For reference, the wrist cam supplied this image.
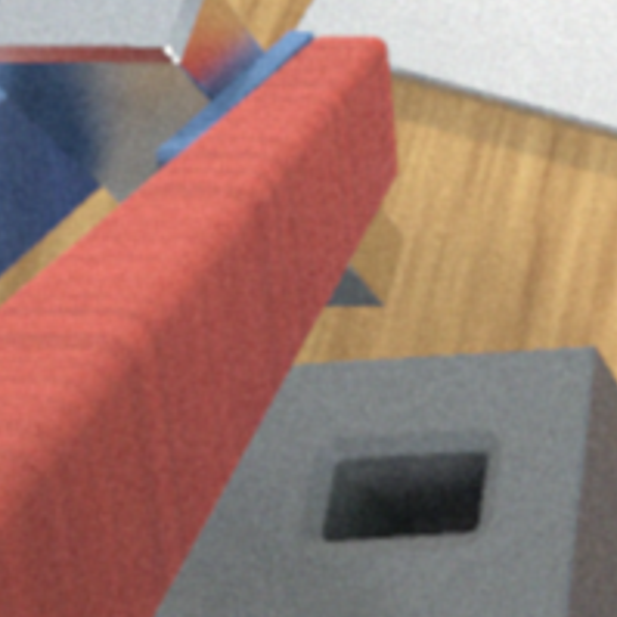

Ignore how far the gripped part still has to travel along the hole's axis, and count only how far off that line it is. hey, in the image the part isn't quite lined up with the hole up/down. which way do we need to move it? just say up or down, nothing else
down
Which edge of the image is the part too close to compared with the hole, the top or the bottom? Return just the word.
top
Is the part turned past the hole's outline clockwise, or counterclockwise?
clockwise
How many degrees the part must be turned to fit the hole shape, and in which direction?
4° counterclockwise
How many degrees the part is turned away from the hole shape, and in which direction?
4° clockwise
